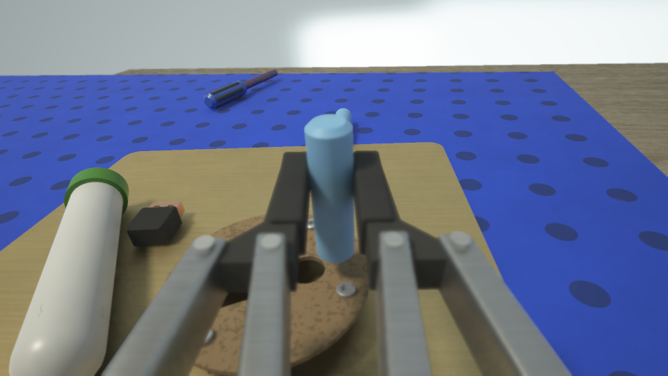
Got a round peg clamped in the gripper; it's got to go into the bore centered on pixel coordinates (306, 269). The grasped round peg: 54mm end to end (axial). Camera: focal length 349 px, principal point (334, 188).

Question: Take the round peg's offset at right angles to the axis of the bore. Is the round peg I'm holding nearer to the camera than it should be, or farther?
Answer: It's nearer than it should be.

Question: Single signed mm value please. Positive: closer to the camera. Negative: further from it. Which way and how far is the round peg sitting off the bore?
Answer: 2.4

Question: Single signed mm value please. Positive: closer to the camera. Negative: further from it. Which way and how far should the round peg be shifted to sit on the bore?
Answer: -2.4

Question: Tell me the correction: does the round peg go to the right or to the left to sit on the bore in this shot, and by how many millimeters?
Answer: To the left, 12.3 millimeters

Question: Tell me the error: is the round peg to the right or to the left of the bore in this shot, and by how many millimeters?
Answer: To the right, 12.3 millimeters

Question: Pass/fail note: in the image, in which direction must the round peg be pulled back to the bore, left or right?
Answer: Left

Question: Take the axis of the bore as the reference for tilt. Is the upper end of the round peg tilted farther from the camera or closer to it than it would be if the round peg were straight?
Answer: closer

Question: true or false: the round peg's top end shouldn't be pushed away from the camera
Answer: false

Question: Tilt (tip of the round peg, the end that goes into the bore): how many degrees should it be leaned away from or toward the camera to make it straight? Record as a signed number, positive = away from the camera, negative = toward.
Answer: -4°
